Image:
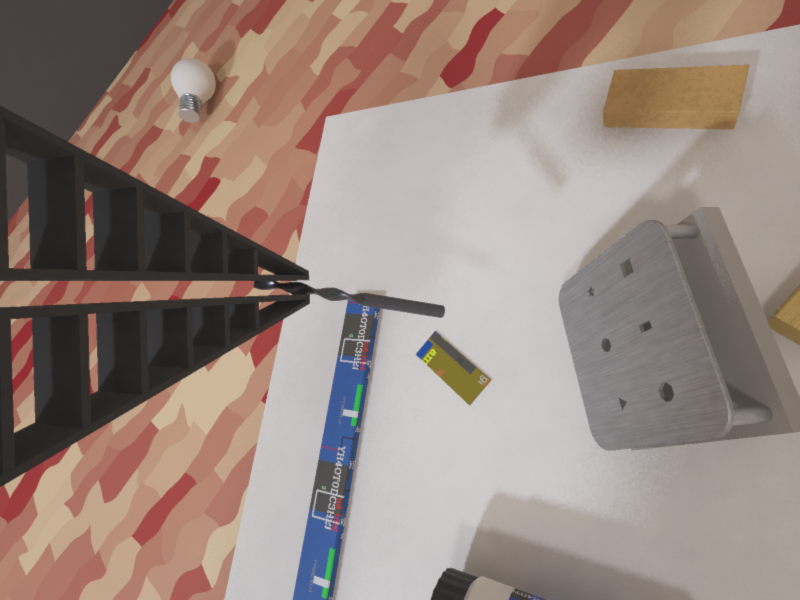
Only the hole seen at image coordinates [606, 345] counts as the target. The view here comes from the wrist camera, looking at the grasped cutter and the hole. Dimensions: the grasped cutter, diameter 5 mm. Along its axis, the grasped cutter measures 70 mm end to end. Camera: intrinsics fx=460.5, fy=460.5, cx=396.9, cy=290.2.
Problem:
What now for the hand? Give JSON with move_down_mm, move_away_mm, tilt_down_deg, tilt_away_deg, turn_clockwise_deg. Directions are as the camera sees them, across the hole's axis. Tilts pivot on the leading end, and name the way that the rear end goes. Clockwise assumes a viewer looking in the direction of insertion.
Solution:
{"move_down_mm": 15.7, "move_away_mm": -5.7, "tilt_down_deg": 11, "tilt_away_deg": 0, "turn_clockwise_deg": 0}
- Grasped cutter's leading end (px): (443, 311)
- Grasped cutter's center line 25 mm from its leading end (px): (379, 301)
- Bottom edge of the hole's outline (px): (606, 352)
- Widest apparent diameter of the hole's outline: 14 px
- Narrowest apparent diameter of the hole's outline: 9 px
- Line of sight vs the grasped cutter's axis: 73.1°
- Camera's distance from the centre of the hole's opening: 20.2 cm
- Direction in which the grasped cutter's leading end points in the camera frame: [0.97, 0.16, 0.19]
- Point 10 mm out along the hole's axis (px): (583, 346)
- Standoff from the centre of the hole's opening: 65 mm
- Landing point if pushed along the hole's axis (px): (593, 306)
